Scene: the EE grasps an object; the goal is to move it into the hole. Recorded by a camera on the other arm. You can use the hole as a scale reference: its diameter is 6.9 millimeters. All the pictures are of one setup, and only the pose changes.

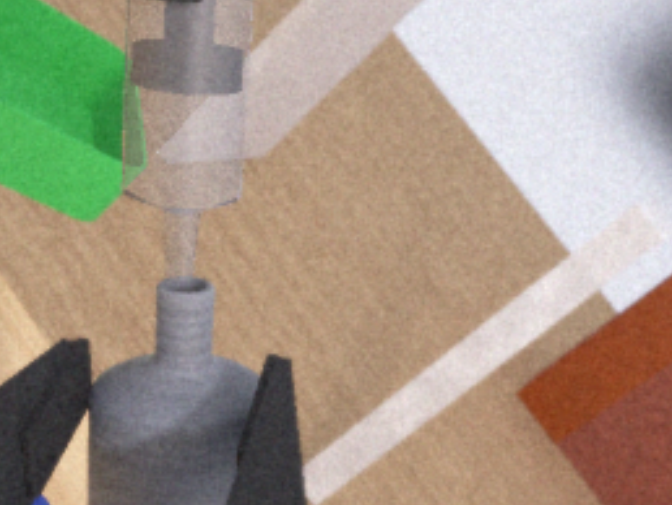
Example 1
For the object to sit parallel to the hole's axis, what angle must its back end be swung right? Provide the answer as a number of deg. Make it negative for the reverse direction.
0.0

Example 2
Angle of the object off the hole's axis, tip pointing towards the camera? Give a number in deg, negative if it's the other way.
0.0

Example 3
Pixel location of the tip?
(178, 276)

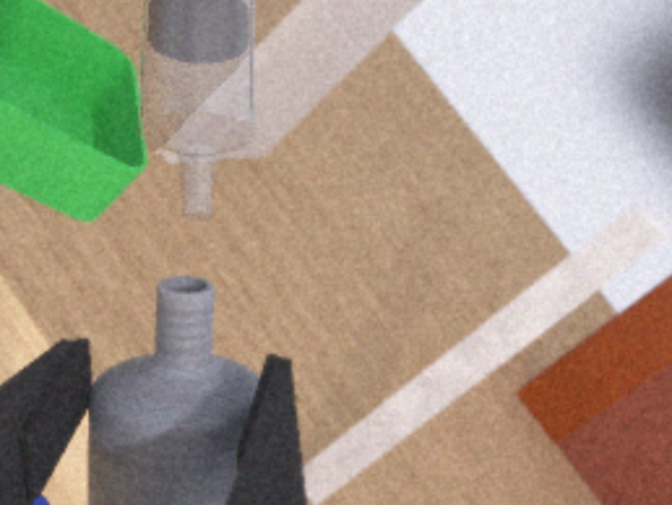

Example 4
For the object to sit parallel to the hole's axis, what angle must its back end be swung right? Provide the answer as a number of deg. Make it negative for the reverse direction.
1.7

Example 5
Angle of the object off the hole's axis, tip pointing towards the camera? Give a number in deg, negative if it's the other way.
34.4

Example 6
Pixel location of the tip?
(196, 216)

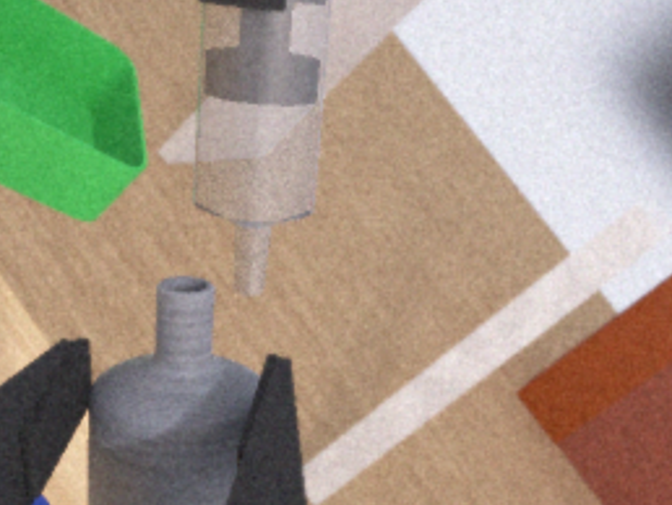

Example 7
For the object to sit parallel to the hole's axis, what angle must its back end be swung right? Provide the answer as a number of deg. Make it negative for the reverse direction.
0.0

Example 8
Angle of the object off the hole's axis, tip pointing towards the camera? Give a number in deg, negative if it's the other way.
0.0

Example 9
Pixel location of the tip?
(248, 290)
